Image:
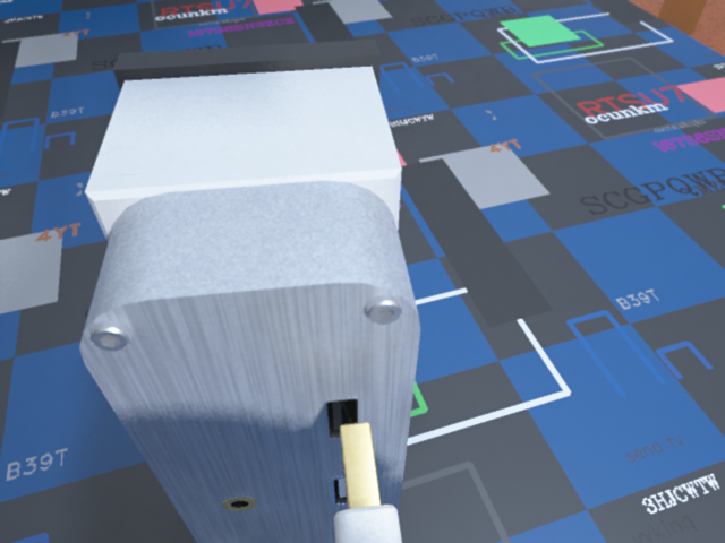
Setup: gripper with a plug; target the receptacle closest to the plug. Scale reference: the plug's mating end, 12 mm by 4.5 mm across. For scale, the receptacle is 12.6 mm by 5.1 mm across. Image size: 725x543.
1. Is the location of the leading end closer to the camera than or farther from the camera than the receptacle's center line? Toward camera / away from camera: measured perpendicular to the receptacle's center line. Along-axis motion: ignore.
Closer
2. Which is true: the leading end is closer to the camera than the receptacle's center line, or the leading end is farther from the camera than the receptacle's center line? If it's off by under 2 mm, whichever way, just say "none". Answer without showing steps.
Closer
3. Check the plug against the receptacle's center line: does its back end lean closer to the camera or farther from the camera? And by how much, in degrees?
10° farther
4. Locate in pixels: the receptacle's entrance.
(343,419)
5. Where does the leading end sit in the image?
(354,435)
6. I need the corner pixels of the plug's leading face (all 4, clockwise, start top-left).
(339,425), (369,421), (368,444), (341,448)
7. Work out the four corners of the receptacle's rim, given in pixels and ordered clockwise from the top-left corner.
(326,401), (357,398), (358,435), (329,439)
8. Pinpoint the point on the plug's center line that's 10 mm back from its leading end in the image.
(362,502)
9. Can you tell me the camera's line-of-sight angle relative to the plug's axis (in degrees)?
73
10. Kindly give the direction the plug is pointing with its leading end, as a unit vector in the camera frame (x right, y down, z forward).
[-0.13, -0.83, 0.55]
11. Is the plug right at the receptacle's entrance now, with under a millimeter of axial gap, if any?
No
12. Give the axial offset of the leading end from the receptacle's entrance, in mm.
5.2
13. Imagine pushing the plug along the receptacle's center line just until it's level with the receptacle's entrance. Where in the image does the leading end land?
(351,406)
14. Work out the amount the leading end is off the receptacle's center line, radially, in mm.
4.2
